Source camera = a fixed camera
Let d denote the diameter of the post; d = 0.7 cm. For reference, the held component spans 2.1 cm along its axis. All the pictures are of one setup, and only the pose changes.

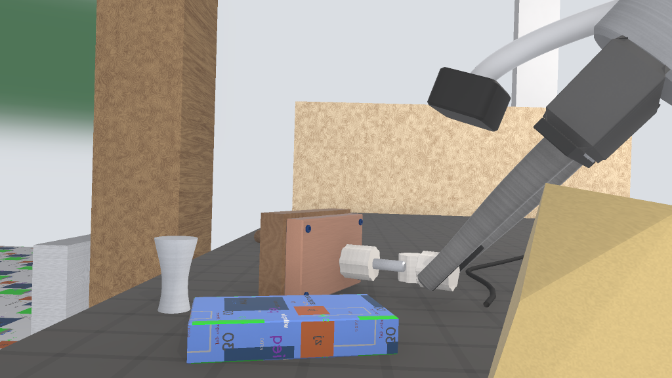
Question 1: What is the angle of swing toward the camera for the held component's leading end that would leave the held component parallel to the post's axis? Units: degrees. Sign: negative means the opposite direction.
+5

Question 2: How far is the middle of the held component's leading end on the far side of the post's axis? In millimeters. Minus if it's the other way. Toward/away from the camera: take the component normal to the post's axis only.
-1

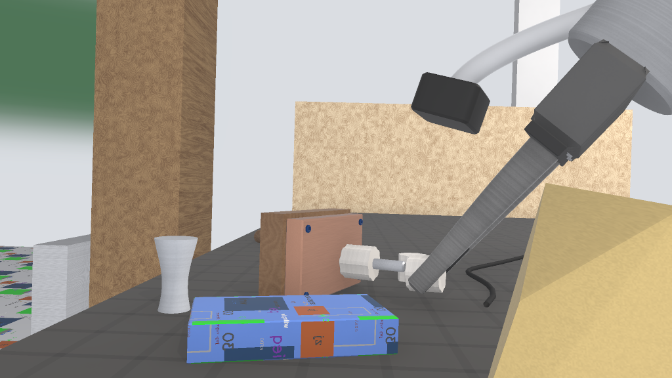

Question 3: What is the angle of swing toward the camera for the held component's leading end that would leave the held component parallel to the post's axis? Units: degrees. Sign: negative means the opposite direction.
-1

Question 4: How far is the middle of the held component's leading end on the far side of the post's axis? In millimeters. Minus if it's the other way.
-2

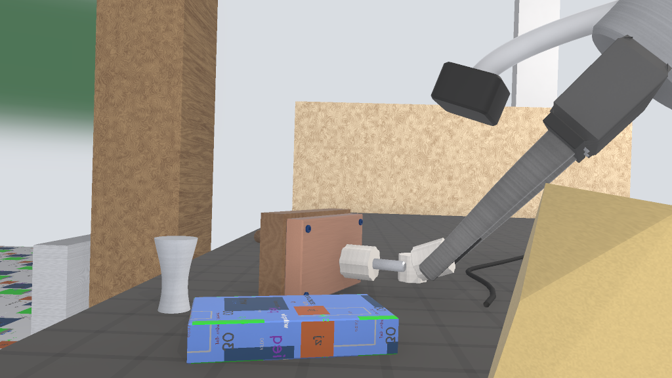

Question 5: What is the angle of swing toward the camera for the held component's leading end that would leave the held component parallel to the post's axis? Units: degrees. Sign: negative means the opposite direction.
+4

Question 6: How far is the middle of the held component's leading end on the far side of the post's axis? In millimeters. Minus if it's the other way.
+5
